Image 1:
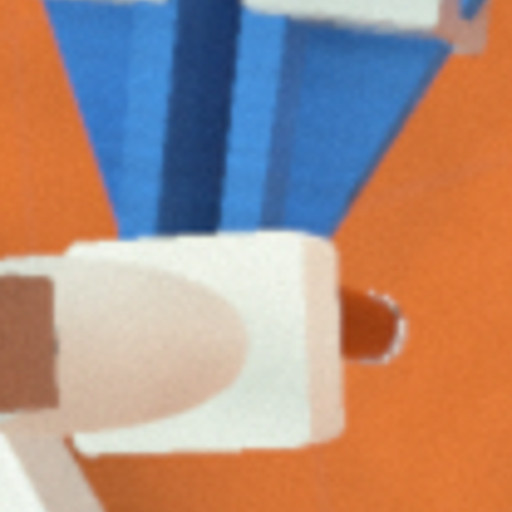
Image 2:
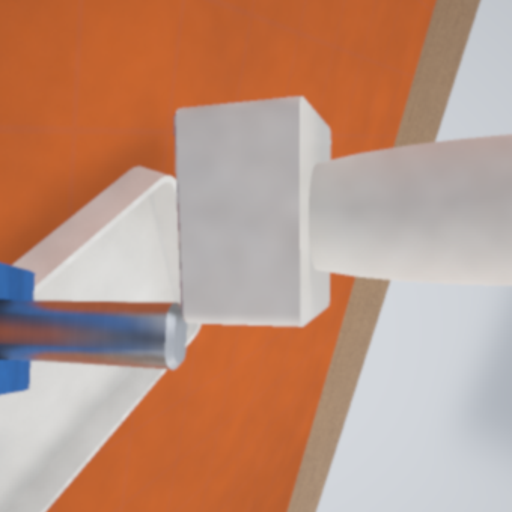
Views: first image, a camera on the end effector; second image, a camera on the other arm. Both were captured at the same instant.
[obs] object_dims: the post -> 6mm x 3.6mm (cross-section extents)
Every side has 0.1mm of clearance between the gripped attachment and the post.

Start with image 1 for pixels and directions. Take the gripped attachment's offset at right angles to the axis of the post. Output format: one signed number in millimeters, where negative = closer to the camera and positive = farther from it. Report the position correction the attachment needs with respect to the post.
11
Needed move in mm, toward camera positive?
-11 mm
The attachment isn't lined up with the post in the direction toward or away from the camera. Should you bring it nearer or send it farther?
Farther
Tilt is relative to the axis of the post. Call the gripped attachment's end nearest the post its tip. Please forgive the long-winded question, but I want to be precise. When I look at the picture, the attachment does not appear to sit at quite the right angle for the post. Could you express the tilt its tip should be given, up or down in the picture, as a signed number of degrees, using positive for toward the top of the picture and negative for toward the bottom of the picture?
-2.5°
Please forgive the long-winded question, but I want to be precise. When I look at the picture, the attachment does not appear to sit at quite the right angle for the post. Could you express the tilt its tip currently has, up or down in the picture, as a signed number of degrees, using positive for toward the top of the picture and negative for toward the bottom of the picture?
+2.5°
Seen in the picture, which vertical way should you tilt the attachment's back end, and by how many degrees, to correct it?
Up, 2.5°
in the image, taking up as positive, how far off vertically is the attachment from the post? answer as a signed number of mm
-4 mm
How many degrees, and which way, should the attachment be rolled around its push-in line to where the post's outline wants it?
13.3° clockwise.
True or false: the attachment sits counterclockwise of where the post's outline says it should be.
True.
